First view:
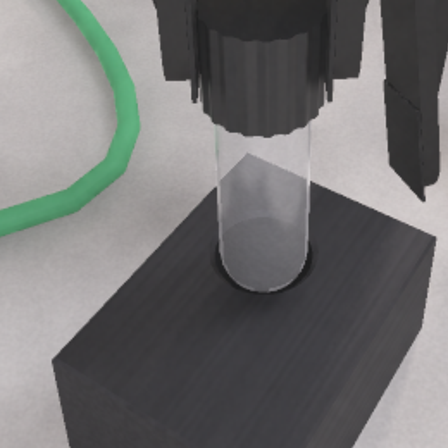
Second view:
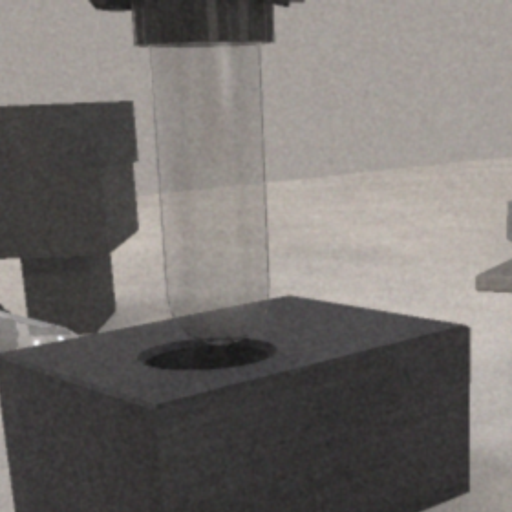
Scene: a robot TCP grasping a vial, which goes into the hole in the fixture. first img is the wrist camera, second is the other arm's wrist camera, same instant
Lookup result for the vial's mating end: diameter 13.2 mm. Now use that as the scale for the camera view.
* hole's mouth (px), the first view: (263, 250)
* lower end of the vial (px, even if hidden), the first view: (264, 275)
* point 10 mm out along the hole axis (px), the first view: (264, 205)
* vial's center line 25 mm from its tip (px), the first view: (262, 155)
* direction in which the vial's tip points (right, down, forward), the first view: [0.00, 0.82, 0.57]
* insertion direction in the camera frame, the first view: [-0.01, 0.82, 0.57]
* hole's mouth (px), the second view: (207, 352)
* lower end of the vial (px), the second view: (221, 342)
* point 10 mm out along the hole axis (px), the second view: (201, 272)
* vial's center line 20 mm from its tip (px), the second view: (212, 182)
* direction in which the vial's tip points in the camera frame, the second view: [0.03, 0.95, 0.31]
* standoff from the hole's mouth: 0 mm
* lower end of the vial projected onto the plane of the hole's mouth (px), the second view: (221, 343)
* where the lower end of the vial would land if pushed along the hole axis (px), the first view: (264, 275)
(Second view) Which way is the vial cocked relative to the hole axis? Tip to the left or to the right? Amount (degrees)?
1° left
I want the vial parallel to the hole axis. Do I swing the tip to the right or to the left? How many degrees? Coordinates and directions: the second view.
1° right
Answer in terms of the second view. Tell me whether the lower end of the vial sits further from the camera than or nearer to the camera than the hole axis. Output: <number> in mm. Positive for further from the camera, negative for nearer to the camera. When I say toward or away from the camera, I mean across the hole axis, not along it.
5
